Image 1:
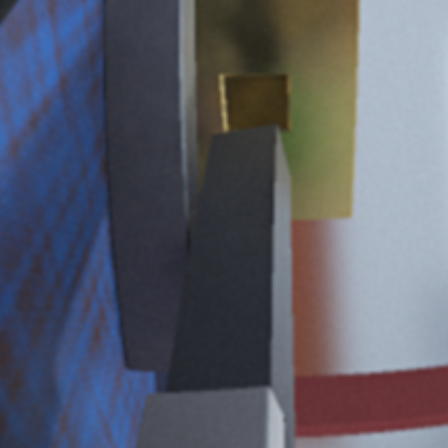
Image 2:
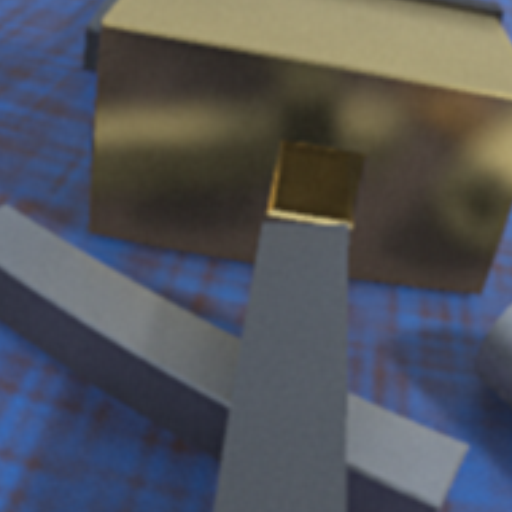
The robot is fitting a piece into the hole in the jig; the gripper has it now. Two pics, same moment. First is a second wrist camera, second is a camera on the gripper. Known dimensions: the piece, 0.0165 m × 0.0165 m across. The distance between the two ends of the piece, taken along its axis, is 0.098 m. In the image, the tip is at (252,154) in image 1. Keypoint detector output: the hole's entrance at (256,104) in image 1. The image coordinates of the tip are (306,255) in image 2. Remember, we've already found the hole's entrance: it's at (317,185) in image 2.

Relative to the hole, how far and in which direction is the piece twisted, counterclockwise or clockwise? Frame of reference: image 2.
It's twisted 10° counterclockwise.
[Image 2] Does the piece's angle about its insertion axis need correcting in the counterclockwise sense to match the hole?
No.
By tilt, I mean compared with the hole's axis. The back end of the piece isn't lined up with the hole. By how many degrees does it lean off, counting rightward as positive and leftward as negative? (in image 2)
-2°
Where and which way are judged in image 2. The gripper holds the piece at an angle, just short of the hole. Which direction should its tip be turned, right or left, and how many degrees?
Left, 2 degrees
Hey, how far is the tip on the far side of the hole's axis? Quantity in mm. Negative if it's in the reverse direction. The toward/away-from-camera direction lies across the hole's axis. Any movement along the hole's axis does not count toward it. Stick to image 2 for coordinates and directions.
-0.3
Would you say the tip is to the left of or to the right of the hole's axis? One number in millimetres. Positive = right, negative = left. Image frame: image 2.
-2.2
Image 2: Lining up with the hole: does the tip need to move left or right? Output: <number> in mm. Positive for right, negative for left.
2.2
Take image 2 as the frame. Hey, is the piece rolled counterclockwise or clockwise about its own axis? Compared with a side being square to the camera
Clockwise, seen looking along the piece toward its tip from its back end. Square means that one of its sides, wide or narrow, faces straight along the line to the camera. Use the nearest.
Counterclockwise
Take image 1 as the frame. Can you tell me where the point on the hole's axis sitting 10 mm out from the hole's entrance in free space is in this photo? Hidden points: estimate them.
(255,123)
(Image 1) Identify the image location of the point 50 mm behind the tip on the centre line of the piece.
(240,300)
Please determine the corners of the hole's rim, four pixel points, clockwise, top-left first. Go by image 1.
(222,77), (287,76), (288,130), (226,131)
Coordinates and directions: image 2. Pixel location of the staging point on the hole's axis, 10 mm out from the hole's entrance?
(317,208)
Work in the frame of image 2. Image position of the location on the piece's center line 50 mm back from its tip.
(290,448)
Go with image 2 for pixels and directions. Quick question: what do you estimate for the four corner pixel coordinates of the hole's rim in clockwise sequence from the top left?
(284,142), (366,156), (350,224), (271,212)
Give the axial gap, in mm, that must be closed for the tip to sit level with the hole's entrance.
28.0 mm
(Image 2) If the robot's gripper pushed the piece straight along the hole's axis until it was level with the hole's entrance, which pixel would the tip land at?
(308,183)
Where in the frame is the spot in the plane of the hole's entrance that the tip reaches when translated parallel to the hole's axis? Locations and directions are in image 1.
(255,98)
